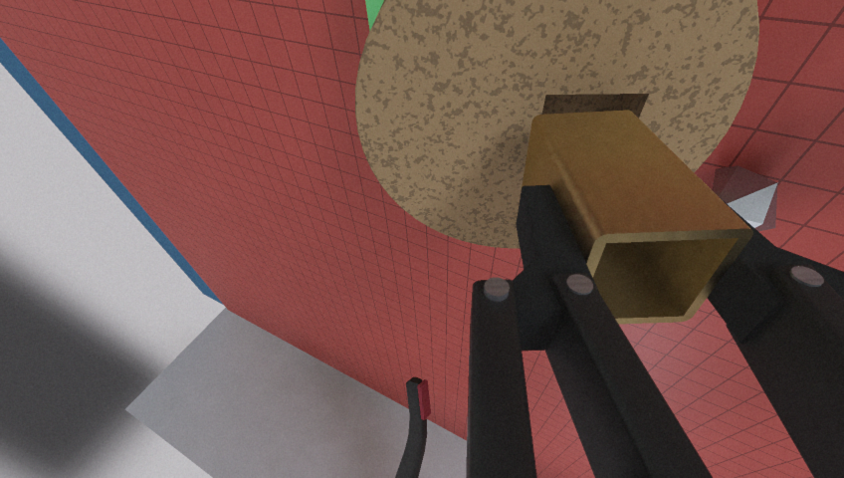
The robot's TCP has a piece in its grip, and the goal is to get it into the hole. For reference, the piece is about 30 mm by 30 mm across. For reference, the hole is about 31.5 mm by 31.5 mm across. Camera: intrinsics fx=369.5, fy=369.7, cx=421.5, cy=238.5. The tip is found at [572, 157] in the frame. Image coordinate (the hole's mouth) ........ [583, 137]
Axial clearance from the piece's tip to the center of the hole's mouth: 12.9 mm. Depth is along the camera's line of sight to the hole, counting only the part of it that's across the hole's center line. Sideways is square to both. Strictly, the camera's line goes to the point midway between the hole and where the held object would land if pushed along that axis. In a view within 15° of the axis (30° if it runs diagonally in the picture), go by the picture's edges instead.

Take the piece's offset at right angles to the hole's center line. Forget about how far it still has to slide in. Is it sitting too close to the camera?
Yes
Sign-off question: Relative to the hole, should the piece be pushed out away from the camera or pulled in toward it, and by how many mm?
Out away from the camera, 4 mm
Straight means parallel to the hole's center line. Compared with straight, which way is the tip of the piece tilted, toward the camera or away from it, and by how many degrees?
Away from the camera, 2.8°
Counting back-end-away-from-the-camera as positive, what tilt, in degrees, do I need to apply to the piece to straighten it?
2.8 degrees
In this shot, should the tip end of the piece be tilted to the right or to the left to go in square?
It should be tilted to the right.
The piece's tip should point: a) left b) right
b
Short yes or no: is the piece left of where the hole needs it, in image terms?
Yes
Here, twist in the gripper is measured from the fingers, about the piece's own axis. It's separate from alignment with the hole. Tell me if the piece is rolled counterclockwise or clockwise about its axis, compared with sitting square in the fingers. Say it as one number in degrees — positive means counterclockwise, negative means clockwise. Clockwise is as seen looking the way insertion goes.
0.0
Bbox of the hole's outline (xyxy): [529, 93, 649, 173]
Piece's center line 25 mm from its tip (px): [600, 203]
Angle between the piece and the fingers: 0.0 degrees
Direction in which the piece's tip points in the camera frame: [0.00, -0.67, 0.74]
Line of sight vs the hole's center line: 36.8 degrees
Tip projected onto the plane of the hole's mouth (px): [565, 134]
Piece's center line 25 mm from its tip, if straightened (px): [589, 210]
